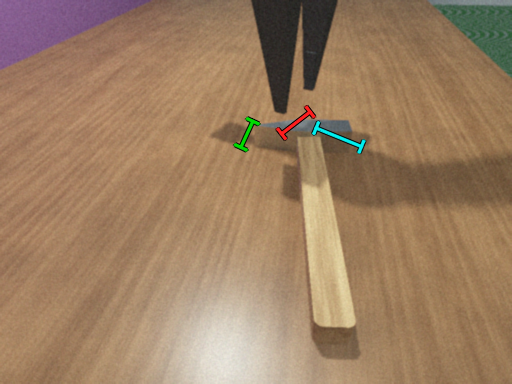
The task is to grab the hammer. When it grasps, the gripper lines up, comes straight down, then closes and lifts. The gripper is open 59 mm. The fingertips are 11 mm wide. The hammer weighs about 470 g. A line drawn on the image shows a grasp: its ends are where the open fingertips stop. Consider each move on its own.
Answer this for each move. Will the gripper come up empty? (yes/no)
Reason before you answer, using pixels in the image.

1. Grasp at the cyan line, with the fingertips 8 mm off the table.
Open fingertips: (316, 128) and (361, 146)
Way in: clear.
The fingers overlap it by 18 mm from their tips.
They meet a corner or a slope.
That's too steep for friction to hold.
Answer: yes

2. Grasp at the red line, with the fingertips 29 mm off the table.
Open fingertips: (281, 133) and (310, 111)
Way in: clear.
Between the pads: nothing. They close 3 mm short of it.
Answer: yes
